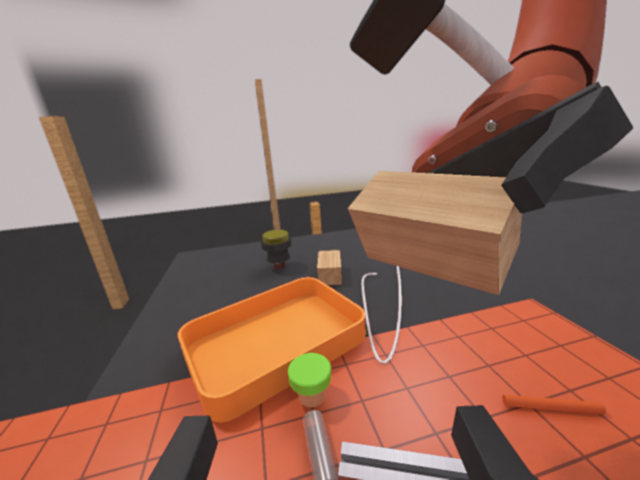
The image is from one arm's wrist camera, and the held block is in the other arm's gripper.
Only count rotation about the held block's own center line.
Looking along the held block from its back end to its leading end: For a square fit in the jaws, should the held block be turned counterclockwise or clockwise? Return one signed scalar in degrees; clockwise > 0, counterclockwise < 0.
32
